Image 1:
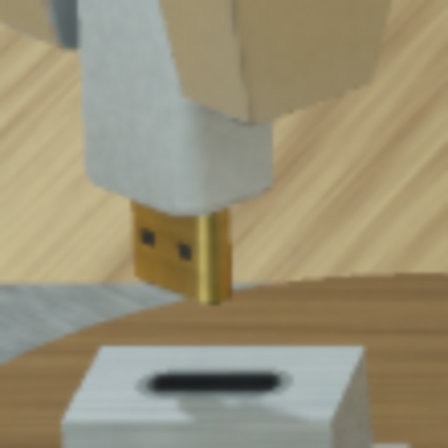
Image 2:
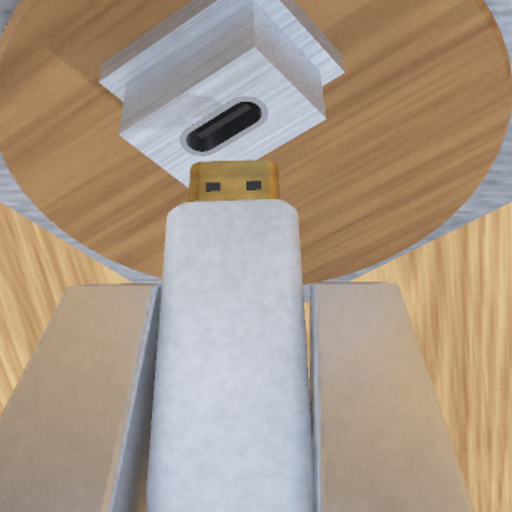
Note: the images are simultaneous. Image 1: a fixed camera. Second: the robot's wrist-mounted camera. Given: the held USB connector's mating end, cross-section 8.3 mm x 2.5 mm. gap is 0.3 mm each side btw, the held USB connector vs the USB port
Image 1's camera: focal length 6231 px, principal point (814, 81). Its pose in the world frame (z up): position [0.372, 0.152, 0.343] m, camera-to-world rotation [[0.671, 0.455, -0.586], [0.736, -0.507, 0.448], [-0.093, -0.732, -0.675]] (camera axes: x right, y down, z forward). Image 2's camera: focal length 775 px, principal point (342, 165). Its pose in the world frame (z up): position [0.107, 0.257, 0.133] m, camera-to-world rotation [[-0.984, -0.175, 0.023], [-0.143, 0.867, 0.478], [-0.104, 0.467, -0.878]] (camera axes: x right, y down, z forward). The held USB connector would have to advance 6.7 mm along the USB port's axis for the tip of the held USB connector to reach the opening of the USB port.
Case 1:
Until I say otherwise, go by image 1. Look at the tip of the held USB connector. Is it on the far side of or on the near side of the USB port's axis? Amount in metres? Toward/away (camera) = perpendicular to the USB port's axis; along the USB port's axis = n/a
Far side, 0.0003 m
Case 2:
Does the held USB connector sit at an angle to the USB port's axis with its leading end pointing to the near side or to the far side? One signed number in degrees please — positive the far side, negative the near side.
-2
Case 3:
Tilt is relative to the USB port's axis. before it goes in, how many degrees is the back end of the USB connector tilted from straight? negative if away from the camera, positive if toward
-2°
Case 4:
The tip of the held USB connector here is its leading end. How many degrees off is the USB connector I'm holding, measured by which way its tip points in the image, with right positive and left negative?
-3°
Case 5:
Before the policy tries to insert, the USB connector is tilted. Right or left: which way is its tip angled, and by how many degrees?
Left, 3 degrees
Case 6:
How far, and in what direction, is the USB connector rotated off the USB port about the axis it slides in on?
37 degrees clockwise
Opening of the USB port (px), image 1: (214, 383)
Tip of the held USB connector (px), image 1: (183, 288)
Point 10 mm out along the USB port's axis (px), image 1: (200, 240)
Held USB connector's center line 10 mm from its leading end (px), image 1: (177, 141)
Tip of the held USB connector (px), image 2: (234, 167)
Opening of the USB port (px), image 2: (223, 126)
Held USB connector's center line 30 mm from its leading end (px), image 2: (233, 493)
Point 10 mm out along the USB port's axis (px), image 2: (223, 199)
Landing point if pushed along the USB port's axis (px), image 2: (233, 120)
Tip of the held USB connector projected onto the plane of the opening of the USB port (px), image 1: (192, 384)
